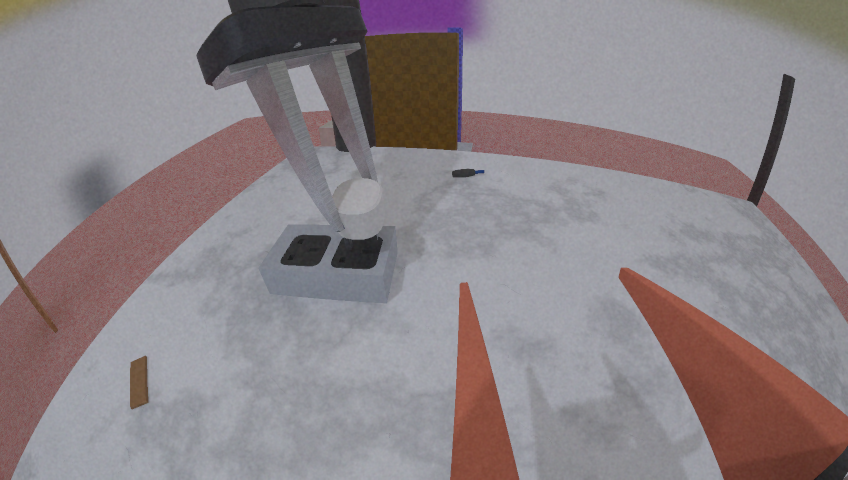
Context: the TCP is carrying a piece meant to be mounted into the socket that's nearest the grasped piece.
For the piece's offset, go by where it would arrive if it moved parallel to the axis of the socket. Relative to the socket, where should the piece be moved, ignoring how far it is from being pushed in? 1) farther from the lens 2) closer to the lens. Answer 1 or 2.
2
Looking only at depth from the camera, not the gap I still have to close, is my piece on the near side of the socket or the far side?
It's on the far side.
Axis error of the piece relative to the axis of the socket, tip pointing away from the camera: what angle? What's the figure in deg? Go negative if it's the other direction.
10
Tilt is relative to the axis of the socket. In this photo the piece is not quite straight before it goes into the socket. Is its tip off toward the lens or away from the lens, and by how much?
Away from the lens, 10°
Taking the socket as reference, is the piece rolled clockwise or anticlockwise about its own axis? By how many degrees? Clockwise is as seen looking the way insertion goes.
Anticlockwise, 1 degree
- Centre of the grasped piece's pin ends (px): [363, 238]
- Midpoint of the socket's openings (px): [357, 251]
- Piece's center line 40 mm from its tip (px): [357, 200]
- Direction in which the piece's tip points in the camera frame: [-0.02, 0.69, 0.73]
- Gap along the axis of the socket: 5 mm
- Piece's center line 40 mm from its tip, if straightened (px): [357, 194]
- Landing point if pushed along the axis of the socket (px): [364, 242]
